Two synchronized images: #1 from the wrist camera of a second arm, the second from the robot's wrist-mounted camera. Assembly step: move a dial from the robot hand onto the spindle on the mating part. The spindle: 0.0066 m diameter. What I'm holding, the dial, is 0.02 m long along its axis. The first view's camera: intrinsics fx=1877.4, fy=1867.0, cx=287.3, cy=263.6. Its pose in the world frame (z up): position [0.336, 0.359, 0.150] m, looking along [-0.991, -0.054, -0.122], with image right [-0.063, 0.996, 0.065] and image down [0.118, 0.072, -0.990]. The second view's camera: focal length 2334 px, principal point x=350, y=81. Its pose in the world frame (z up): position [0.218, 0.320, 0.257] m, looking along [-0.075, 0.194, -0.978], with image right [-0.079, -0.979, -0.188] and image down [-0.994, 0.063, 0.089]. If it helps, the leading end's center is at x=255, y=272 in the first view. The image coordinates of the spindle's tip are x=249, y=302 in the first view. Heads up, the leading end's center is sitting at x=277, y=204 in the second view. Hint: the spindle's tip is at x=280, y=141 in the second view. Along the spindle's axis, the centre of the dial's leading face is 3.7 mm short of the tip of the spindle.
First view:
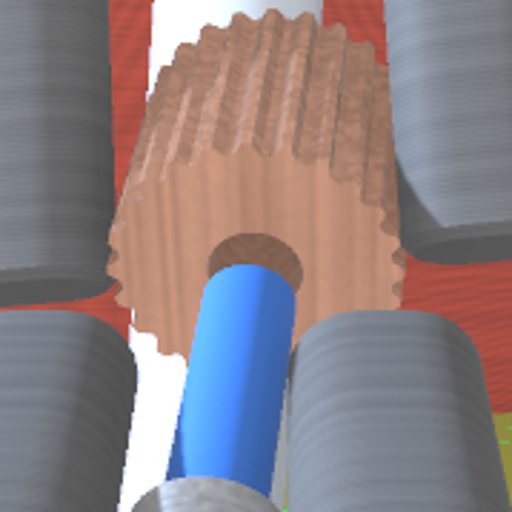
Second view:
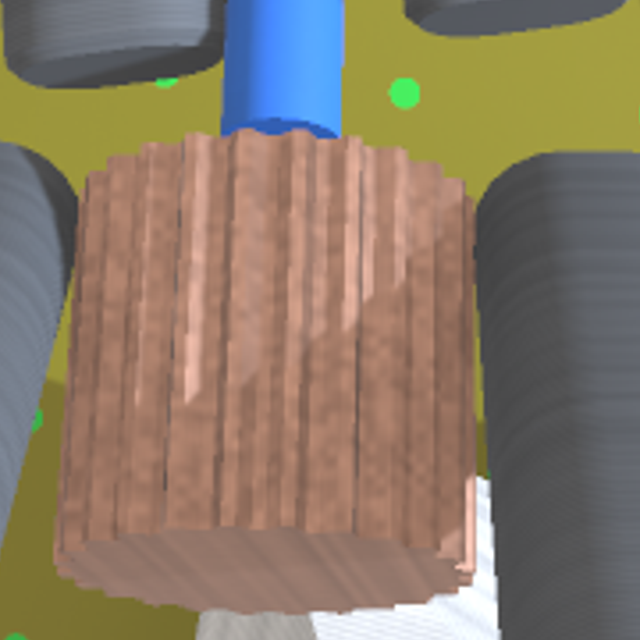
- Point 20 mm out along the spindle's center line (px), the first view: x=275, y=152
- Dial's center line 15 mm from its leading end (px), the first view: x=274, y=161
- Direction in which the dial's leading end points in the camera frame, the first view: [-0.09, 0.58, -0.81]
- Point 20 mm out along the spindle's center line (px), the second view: x=267, y=498
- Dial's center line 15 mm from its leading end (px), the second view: x=268, y=474
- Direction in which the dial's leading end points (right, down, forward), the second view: [0.02, -0.91, 0.40]
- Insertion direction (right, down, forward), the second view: [0.02, -0.91, 0.40]
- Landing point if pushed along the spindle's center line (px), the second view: x=280, y=141
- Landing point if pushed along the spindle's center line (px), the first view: x=249, y=302
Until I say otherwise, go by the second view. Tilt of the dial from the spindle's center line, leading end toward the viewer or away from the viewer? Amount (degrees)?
0 degrees
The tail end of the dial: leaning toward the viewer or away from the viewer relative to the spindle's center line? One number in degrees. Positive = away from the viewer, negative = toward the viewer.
0
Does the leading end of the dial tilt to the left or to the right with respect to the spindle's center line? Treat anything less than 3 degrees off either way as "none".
none
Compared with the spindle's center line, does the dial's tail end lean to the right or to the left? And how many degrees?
0 degrees
